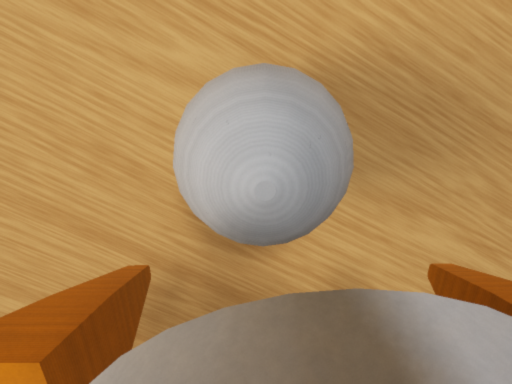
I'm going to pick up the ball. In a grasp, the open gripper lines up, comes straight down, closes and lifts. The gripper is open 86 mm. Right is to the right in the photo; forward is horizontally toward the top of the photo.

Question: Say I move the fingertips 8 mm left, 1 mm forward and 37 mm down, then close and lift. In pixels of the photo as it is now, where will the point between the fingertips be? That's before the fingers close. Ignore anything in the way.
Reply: (262, 212)

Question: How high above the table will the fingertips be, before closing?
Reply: 34 mm

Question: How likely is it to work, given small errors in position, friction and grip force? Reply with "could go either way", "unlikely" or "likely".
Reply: could go either way
